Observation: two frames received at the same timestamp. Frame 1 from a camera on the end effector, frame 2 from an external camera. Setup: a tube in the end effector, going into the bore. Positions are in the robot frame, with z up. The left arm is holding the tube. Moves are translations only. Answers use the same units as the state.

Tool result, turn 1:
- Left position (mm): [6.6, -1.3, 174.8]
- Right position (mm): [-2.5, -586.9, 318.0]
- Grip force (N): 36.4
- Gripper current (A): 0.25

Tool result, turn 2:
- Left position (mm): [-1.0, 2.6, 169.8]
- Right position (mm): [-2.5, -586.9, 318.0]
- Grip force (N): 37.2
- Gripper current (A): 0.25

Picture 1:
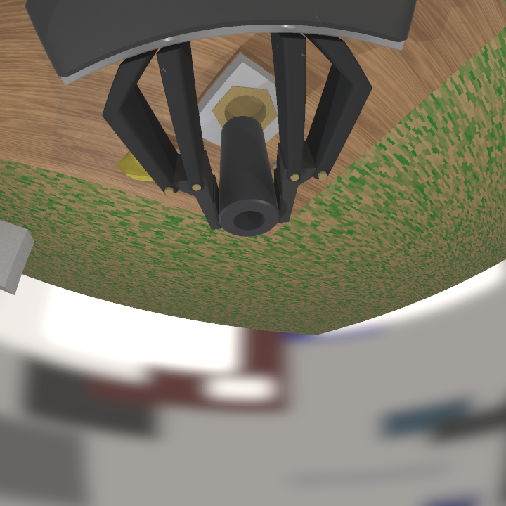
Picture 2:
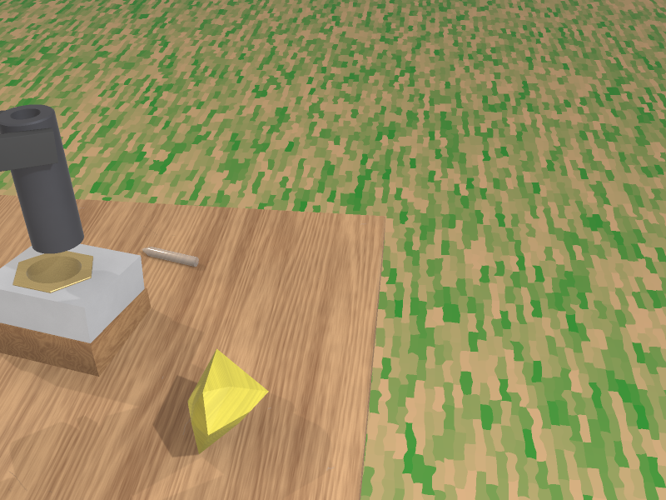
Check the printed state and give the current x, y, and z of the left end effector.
[-1.0, 2.6, 169.8]
